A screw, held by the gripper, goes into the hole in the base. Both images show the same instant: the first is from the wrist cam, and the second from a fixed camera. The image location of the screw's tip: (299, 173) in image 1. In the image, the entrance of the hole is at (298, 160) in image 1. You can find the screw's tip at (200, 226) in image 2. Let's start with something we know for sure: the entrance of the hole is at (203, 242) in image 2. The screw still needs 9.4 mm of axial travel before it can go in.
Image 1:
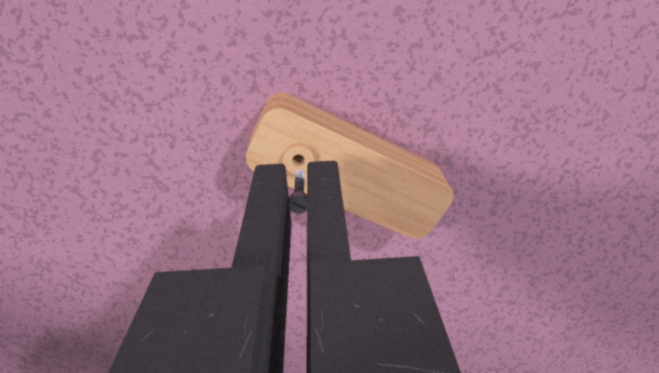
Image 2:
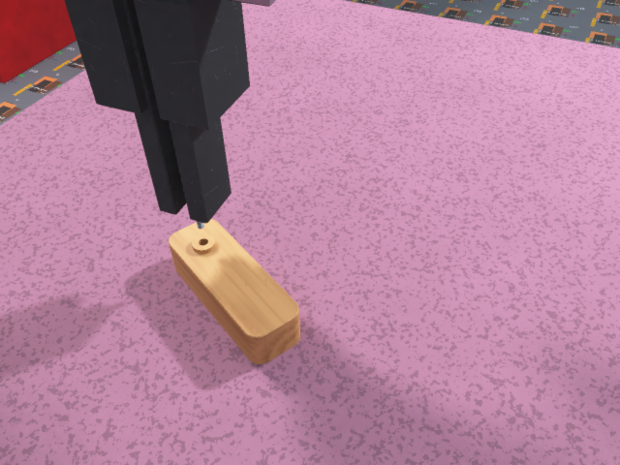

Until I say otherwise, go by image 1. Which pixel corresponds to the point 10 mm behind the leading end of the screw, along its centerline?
(299, 189)

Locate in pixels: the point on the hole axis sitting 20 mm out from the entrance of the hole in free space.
(297, 190)

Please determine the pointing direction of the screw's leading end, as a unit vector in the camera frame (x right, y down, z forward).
[-0.04, -0.48, 0.88]

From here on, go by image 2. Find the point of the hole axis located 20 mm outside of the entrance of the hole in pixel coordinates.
(196, 207)

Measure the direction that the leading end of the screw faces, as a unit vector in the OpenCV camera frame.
[0.02, 0.72, 0.69]

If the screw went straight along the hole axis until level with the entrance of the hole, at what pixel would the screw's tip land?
(204, 242)

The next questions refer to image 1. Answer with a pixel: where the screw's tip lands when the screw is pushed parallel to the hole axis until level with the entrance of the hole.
(300, 160)

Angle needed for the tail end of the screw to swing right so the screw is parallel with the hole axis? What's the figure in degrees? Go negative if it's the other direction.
-0.1

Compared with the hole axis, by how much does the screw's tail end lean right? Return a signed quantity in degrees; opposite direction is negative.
0.1

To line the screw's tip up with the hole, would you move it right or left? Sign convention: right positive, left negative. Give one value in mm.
-1

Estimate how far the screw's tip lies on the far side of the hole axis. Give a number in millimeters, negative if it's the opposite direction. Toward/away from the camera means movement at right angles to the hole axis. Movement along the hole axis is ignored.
0
